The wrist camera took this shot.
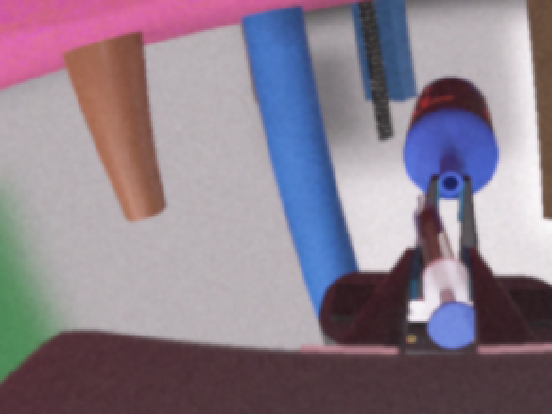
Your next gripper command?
Tilt the held syringe's back end 7 degrees to the left and 7 degrees away from the viewer, pivoting on its tip. Move the held syringe 11 mm to the right and 6 mm toward the viewer. Then guide it straight in.
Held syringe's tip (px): (422, 197)
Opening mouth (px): (450, 183)
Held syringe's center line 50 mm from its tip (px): (434, 247)
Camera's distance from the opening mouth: 20.6 cm
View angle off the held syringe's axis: 19 degrees
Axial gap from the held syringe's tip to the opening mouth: 3 mm
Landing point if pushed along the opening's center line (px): (422, 195)
